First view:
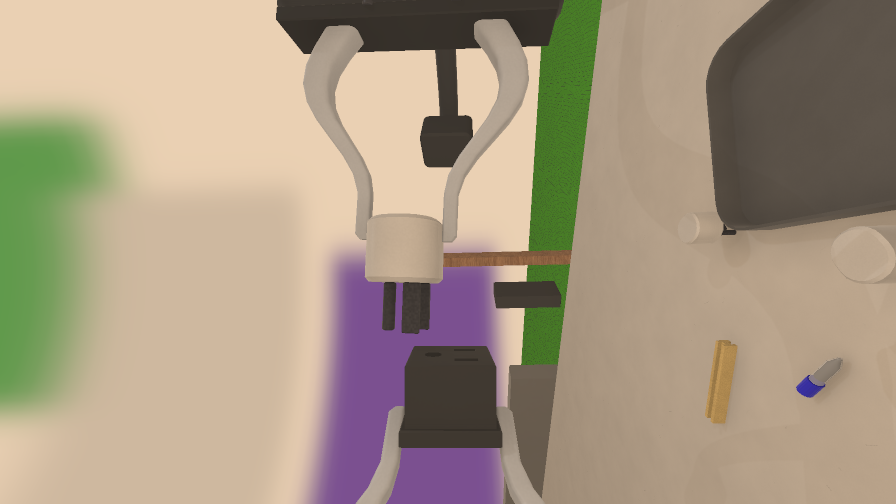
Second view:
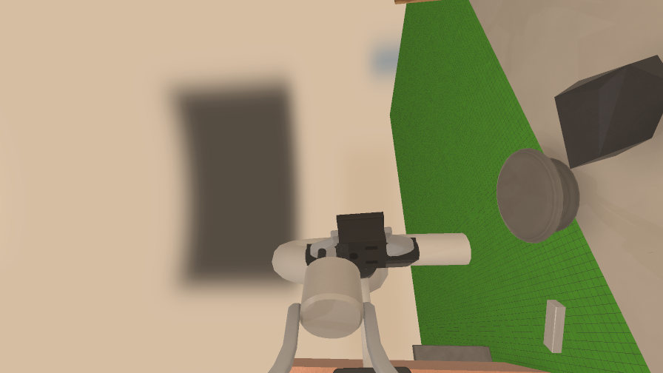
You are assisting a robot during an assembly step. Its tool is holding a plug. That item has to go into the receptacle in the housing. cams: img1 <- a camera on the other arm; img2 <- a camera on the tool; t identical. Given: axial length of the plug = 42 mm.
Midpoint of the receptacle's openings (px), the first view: (450, 354)
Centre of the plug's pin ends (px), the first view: (403, 330)
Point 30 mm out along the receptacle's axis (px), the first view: (450, 266)
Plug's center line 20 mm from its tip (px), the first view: (404, 277)
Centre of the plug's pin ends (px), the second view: (332, 251)
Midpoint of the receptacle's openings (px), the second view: (363, 255)
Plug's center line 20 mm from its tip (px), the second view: (331, 279)
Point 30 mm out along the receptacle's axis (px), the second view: (367, 300)
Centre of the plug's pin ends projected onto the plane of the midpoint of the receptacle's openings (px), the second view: (332, 244)
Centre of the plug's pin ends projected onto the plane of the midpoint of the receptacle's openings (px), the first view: (402, 346)
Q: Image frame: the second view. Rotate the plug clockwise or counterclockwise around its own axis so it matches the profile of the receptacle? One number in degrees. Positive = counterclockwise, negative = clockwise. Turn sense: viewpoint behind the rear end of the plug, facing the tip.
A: +13
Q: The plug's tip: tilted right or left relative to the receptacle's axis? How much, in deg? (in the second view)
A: Left, 1°
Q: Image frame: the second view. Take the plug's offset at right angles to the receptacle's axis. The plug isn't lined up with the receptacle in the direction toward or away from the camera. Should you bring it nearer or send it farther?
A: Farther
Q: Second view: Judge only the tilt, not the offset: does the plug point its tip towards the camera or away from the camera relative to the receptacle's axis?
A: Away
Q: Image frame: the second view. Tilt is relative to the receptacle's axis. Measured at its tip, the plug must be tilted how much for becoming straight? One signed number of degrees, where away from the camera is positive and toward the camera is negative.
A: -4°
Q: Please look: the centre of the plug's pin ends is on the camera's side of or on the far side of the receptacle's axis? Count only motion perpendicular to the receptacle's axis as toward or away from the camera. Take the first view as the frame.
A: Far side
